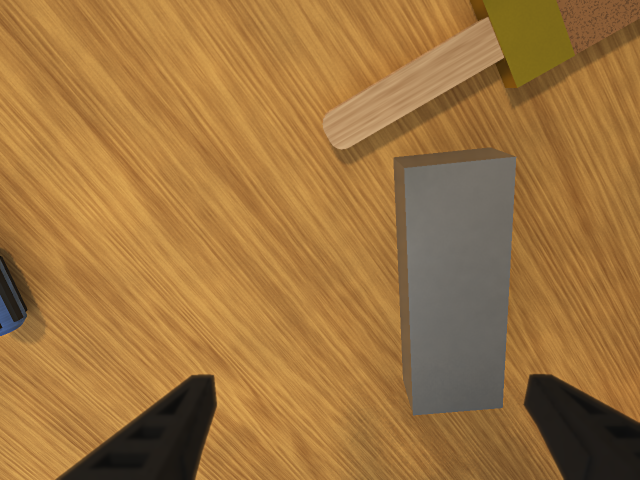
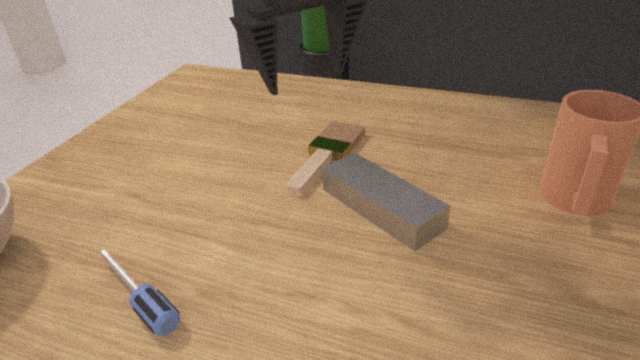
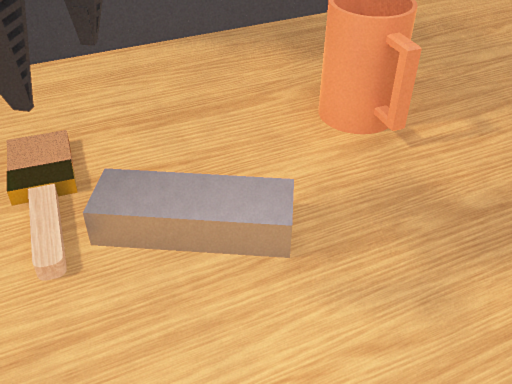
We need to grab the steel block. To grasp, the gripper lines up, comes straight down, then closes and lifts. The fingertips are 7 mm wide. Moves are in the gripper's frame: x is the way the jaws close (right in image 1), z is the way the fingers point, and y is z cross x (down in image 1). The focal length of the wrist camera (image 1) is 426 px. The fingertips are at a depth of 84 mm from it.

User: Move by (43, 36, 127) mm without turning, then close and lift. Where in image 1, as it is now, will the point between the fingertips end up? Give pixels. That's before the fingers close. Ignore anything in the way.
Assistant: (423, 278)

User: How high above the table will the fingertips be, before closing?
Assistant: 14 mm

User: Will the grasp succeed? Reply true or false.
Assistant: false

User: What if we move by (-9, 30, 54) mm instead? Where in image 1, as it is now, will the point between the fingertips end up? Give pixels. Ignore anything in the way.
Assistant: (321, 355)

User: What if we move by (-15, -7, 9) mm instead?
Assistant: (295, 333)

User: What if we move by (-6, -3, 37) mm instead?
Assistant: (335, 291)

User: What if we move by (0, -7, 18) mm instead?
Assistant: (363, 310)

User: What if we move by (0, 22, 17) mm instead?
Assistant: (359, 416)

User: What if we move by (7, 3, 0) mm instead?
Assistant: (404, 401)

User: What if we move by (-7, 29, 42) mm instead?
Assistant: (329, 376)
